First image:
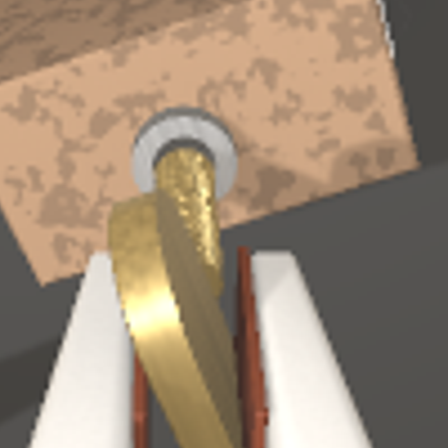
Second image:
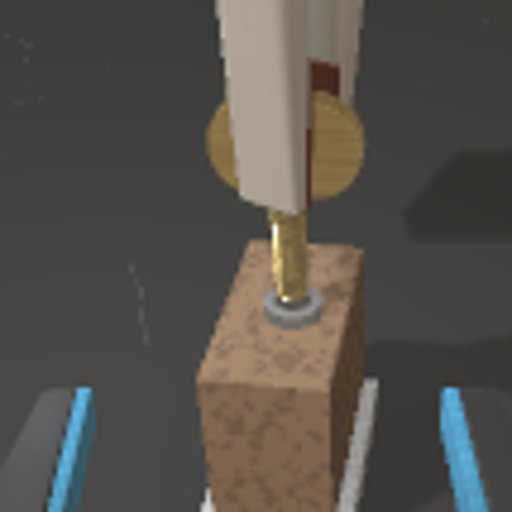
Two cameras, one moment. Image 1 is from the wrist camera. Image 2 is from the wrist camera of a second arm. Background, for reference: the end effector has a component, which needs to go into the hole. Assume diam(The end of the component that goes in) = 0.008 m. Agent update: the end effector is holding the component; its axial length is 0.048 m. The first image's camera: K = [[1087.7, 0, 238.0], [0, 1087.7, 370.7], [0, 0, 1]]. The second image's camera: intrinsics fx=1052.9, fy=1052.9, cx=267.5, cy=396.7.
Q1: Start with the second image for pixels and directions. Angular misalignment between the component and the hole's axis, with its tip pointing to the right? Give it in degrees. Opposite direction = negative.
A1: +0.2

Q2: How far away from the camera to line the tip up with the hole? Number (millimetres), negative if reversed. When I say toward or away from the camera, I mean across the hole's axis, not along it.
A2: 0

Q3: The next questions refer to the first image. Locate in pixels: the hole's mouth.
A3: (184, 166)

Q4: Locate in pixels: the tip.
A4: (184, 175)

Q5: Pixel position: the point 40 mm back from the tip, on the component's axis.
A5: (189, 361)

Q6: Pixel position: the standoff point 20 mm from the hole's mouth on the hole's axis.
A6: (187, 244)

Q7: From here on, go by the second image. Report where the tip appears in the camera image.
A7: (292, 290)

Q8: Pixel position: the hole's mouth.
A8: (292, 300)

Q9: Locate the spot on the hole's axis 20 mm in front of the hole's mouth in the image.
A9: (289, 226)

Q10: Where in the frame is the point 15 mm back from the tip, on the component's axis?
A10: (289, 235)

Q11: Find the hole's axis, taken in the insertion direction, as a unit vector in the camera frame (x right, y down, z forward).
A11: [0.05, 0.75, 0.65]

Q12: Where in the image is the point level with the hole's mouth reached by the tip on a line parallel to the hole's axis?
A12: (292, 300)

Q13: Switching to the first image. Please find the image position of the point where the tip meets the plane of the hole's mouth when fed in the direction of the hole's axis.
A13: (183, 166)
